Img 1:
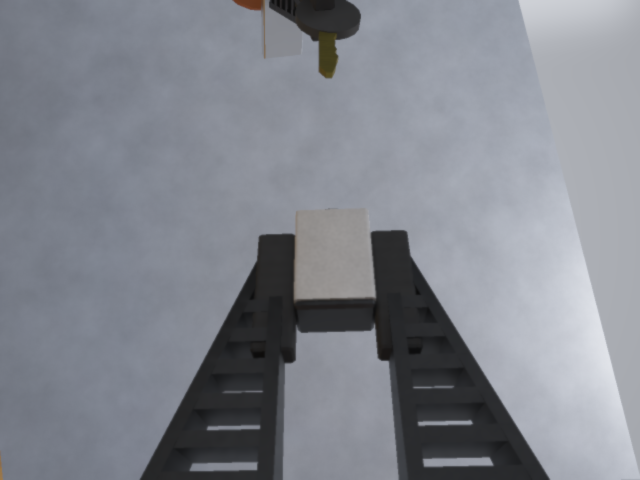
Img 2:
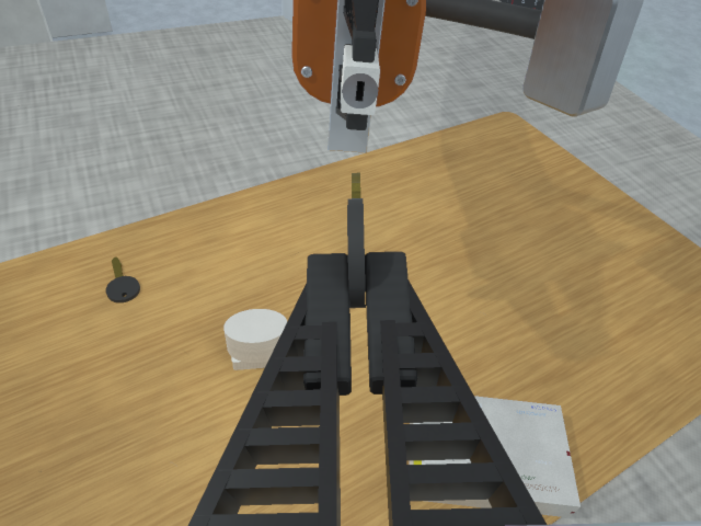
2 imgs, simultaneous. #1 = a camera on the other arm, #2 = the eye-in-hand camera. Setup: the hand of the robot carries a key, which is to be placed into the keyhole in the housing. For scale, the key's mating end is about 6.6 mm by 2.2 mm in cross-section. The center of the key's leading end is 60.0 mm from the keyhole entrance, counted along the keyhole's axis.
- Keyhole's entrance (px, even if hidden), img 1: (332, 225)
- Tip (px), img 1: (329, 75)
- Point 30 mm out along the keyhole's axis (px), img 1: (329, 136)
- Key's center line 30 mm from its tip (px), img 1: (328, 22)
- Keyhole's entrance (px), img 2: (360, 91)
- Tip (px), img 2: (356, 176)
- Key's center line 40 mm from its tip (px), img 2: (356, 273)
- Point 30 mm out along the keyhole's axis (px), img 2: (362, 128)
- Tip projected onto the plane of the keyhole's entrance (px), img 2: (353, 89)
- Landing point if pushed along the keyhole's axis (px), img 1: (334, 231)
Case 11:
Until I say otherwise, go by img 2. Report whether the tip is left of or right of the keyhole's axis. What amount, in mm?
Left, 2.4 mm
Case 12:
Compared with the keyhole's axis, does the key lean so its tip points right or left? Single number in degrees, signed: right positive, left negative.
+1
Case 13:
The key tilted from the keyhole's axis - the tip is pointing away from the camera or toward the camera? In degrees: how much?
Away, 1°
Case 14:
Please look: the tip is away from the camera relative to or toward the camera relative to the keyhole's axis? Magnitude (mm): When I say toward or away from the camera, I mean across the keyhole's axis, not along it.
Toward, 0.8 mm
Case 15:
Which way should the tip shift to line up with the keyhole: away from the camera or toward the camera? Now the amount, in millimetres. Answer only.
Away, 0.8 mm
